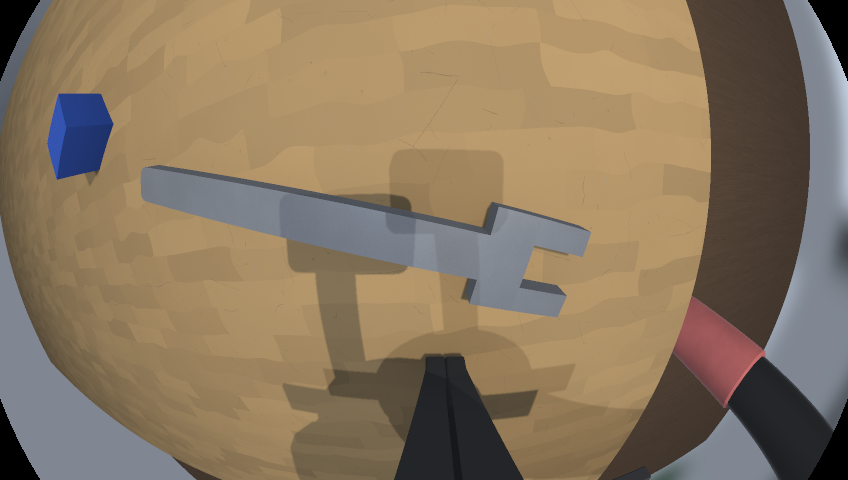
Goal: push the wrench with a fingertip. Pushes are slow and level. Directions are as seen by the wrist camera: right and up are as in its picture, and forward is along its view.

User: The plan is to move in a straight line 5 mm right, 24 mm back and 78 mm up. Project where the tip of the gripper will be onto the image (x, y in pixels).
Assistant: (462, 201)

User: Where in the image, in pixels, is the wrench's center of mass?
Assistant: (337, 222)

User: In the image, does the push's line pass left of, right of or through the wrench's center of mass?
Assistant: Right of it

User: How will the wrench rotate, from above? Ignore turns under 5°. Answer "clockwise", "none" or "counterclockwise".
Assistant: counterclockwise
